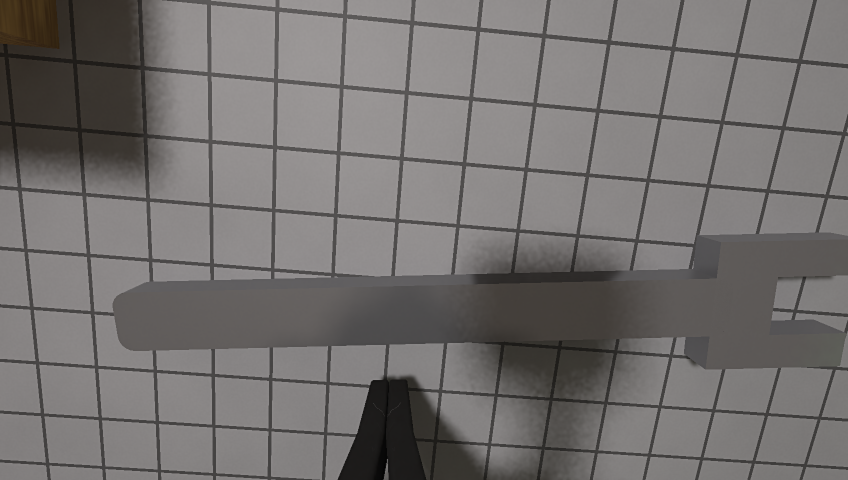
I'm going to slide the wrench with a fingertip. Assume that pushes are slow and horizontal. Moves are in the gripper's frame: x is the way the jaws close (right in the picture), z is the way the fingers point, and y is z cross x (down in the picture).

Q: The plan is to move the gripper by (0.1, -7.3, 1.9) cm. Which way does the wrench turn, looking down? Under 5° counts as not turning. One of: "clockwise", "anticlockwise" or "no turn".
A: clockwise

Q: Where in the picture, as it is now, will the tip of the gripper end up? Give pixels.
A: (384, 153)

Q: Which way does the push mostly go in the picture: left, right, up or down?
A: up

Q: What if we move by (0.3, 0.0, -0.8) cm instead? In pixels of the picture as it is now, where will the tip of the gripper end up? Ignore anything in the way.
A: (398, 416)

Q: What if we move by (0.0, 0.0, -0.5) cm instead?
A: (389, 409)

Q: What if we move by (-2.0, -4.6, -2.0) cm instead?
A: (285, 316)

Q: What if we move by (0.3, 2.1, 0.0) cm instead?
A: (402, 441)
